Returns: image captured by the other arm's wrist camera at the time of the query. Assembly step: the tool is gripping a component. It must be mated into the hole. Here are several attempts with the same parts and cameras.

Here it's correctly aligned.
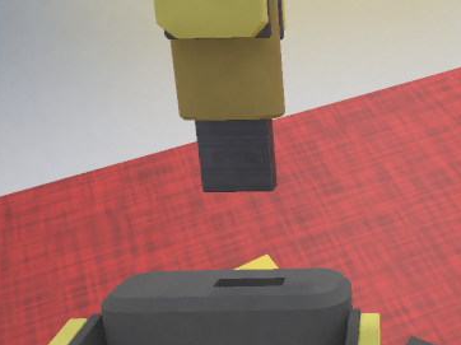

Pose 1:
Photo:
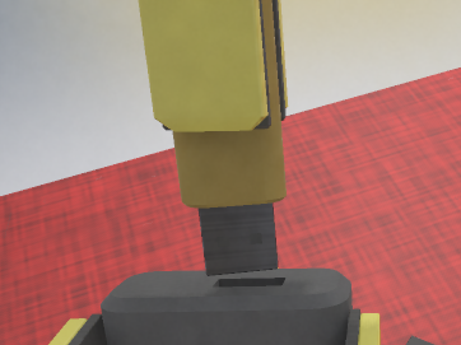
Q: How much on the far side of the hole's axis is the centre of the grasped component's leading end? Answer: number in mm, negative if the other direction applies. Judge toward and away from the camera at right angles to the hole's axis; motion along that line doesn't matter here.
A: -5
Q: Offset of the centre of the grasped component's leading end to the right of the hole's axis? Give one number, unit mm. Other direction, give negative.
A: -1

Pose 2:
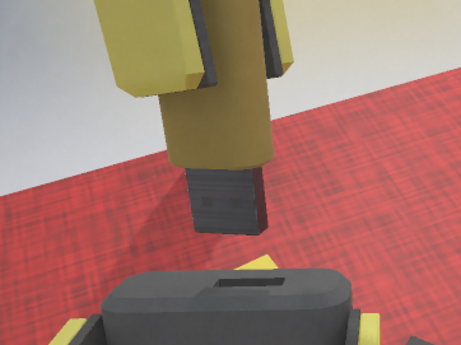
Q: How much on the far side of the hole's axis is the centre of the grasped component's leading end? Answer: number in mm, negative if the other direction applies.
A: 0
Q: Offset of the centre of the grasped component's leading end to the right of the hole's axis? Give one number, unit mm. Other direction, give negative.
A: -2

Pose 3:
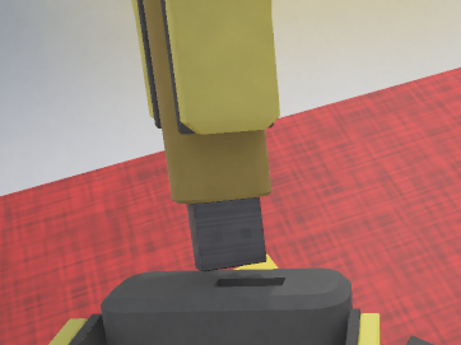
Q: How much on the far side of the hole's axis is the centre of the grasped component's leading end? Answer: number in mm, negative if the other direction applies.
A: 2
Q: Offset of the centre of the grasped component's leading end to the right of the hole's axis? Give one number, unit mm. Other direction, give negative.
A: -3

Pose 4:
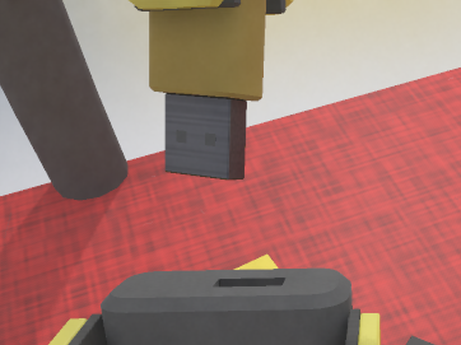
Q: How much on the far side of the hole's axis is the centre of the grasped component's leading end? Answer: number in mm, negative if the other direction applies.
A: -9
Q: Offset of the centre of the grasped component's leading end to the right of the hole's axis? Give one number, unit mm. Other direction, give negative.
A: -6
